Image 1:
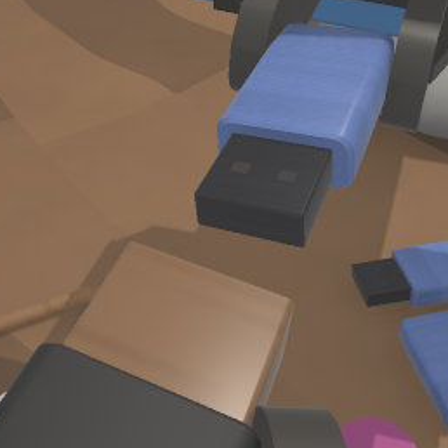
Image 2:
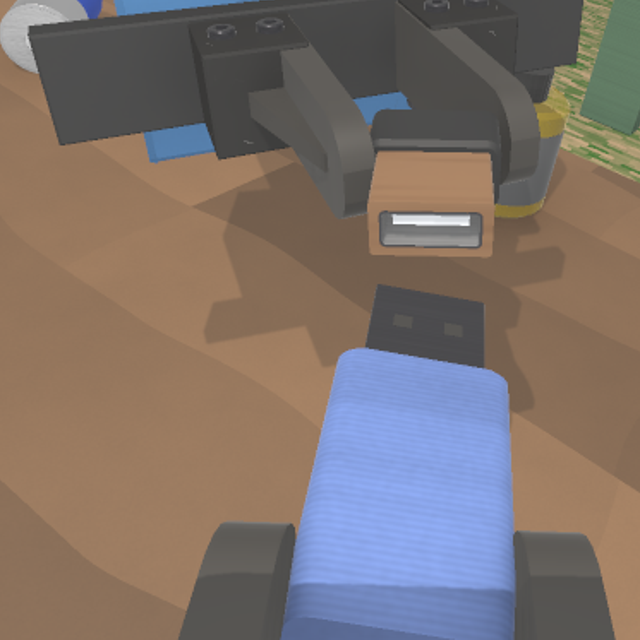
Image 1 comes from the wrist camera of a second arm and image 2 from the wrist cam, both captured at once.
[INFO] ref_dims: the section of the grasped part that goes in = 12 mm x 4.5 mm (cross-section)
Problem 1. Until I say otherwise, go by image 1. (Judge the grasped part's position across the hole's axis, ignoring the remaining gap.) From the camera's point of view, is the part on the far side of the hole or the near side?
The far side

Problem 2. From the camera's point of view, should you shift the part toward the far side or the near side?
The near side
